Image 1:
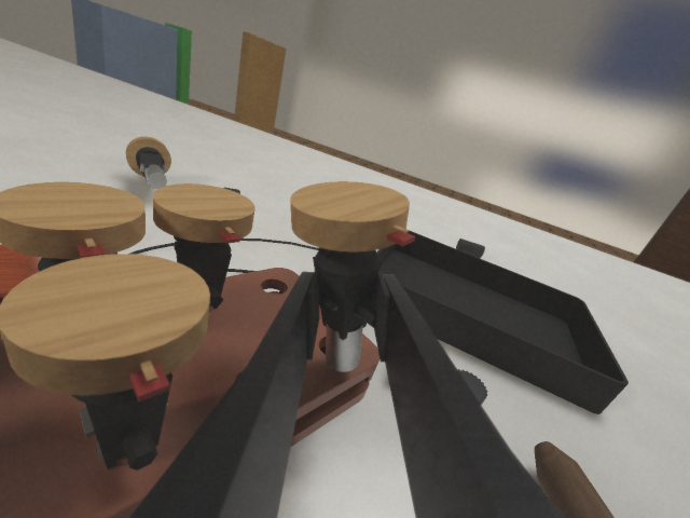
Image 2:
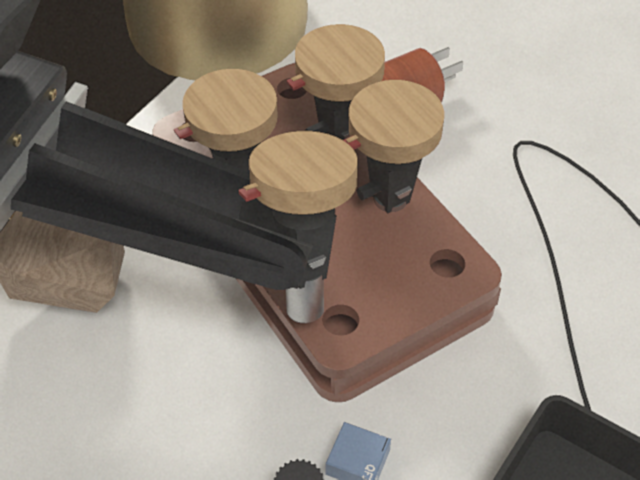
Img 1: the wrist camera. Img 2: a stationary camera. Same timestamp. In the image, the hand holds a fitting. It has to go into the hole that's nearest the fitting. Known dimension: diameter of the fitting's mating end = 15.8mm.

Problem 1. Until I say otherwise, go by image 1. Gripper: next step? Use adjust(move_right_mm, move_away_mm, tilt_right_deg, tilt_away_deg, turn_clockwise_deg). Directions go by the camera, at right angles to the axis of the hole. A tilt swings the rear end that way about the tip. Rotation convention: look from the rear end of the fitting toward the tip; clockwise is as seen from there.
adjust(-5.9, 13.8, 12, 5, 0)
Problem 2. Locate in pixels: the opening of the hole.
(334, 346)
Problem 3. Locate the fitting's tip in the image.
(343, 358)
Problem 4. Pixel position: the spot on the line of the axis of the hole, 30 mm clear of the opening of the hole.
(349, 299)
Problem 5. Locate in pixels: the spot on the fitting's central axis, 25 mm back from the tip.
(344, 316)
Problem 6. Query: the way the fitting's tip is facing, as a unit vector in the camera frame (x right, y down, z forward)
[-0.03, 0.87, 0.49]
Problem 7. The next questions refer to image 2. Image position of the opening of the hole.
(340, 319)
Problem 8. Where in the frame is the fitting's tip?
(305, 310)
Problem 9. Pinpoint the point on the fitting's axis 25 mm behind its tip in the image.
(304, 265)
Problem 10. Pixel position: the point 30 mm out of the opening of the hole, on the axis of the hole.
(341, 278)
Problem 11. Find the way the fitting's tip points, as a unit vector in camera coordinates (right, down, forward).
[0.00, 0.78, 0.62]
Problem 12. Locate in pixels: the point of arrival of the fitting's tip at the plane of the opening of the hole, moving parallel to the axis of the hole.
(305, 320)
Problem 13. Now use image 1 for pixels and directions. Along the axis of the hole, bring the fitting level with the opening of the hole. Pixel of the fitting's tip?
(339, 370)
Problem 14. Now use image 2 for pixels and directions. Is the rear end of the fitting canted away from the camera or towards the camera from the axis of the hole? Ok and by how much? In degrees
13° away
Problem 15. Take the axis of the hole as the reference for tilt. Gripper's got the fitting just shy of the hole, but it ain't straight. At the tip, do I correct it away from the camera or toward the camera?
Away
